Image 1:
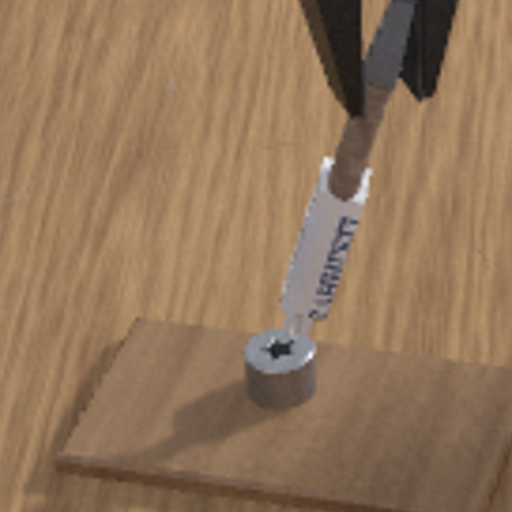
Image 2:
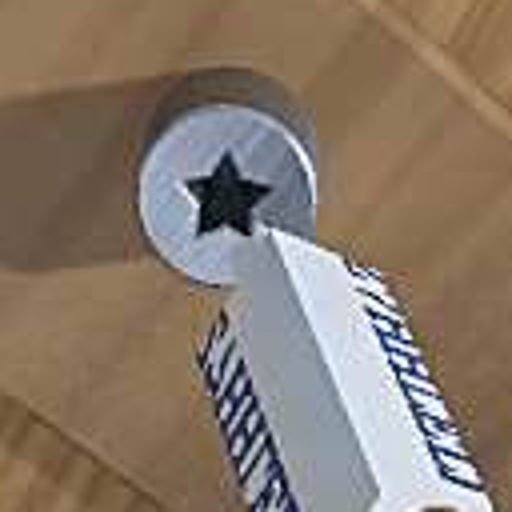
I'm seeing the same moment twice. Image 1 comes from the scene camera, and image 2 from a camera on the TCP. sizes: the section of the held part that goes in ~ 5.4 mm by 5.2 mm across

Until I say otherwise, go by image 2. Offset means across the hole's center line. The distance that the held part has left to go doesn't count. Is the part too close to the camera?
No.
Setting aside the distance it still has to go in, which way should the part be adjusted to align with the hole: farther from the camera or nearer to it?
Nearer
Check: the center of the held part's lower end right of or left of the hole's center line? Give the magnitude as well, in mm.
3.1 mm right
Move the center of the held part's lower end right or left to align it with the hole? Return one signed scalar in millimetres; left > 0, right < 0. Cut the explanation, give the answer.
3.1
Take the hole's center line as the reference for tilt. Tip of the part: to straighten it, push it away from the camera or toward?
Away
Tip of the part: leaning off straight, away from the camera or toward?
Toward
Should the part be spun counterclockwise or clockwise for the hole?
Clockwise
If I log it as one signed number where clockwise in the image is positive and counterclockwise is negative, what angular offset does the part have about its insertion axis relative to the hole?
-11°
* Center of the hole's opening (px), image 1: (279, 348)
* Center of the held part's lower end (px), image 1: (294, 330)
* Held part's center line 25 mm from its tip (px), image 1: (326, 236)
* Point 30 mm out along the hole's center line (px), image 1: (270, 226)
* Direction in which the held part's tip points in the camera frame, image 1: [-0.30, 0.82, 0.49]
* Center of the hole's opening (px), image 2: (225, 201)
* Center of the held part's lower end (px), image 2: (261, 249)
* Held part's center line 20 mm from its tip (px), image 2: (324, 404)
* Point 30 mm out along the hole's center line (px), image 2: (203, 366)
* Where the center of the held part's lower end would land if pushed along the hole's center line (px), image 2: (263, 226)
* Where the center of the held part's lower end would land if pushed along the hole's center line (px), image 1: (296, 349)
